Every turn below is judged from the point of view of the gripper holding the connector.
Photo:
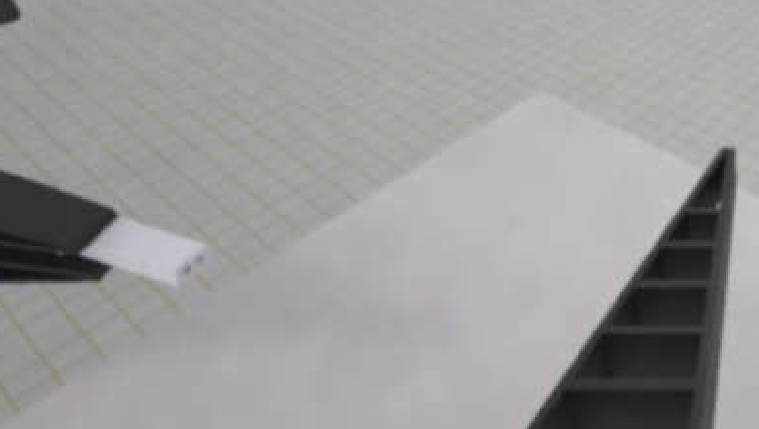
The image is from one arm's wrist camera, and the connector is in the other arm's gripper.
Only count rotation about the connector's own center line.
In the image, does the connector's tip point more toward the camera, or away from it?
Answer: toward
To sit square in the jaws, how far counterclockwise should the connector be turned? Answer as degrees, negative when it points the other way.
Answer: -7
